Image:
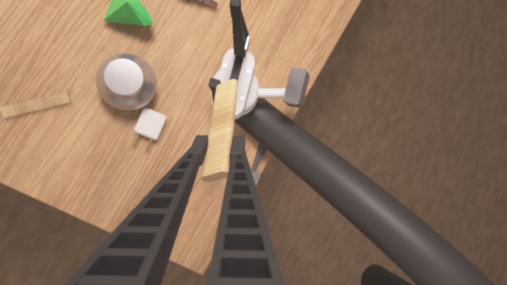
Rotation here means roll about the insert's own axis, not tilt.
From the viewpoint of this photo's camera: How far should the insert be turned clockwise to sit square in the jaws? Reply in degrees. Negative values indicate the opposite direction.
26

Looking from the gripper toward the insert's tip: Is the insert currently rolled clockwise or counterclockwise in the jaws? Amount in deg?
26 degrees counterclockwise

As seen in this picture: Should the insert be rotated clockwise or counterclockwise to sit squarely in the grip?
clockwise
